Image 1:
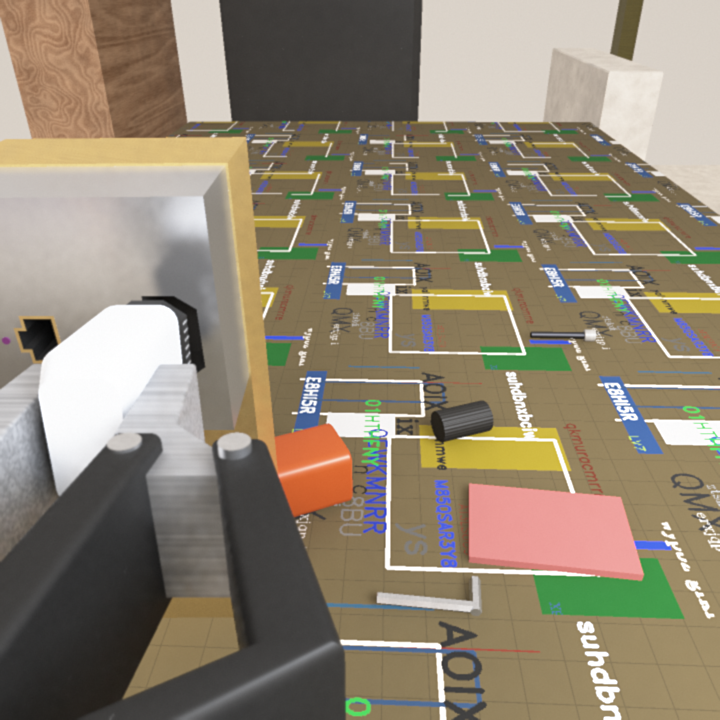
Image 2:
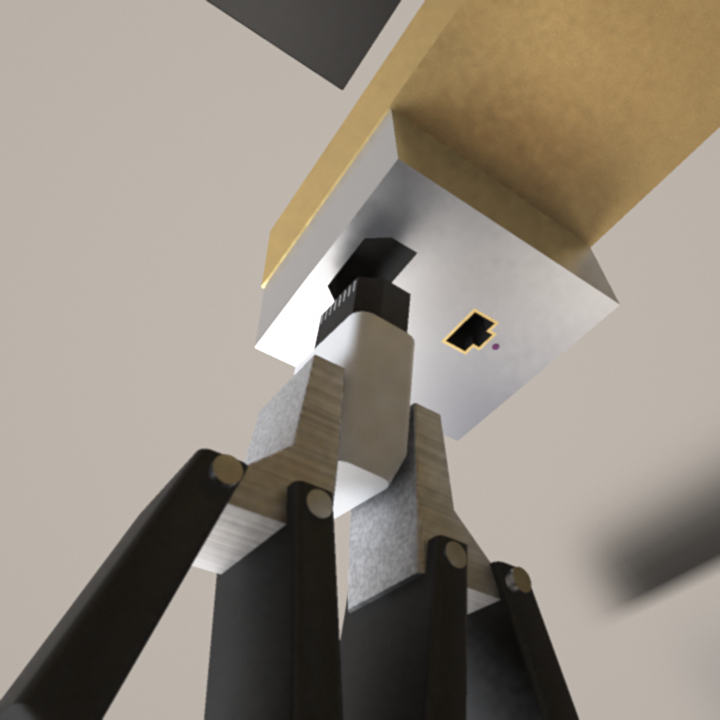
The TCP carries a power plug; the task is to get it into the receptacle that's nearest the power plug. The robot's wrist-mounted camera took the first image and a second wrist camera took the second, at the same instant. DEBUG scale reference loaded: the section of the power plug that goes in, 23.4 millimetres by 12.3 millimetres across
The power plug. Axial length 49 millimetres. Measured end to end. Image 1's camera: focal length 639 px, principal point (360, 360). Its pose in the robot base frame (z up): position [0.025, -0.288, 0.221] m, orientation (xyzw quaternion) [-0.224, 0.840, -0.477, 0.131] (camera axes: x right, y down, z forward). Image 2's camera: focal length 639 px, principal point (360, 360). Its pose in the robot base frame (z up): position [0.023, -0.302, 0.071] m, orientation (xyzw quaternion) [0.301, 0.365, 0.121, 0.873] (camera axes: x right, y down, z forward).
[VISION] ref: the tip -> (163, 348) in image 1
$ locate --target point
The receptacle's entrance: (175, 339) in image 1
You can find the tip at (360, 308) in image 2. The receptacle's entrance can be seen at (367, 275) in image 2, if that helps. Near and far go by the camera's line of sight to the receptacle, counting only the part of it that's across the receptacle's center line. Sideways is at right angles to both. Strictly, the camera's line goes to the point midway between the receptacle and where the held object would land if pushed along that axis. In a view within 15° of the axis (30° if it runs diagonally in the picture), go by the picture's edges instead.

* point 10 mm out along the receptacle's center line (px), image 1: (165, 359)
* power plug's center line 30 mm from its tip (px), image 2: (344, 410)
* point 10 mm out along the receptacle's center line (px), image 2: (368, 299)
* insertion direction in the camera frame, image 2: [-0.02, -0.68, 0.73]
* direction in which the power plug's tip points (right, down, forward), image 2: [0.11, -0.77, 0.63]
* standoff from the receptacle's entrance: 10.0 mm
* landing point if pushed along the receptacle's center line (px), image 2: (359, 283)
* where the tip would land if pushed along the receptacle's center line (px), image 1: (174, 328)

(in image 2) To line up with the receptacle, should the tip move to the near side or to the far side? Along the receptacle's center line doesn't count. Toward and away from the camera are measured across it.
near side

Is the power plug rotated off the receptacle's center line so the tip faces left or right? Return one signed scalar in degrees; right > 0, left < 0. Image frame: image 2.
7.8

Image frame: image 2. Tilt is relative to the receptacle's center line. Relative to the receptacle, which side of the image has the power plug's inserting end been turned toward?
Right

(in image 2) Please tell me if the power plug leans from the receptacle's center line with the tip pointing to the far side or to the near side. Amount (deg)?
near side, 7.6°

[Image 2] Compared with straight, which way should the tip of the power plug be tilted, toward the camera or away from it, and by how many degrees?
Away from the camera, 7.6°

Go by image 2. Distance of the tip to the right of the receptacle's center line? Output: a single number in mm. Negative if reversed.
-1.9

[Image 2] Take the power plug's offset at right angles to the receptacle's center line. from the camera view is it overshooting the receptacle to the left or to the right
to the left

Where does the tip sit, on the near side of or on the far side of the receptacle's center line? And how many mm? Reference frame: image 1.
near side, 2.7 mm

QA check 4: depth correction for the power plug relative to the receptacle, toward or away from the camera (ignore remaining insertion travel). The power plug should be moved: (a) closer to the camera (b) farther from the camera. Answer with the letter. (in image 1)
b
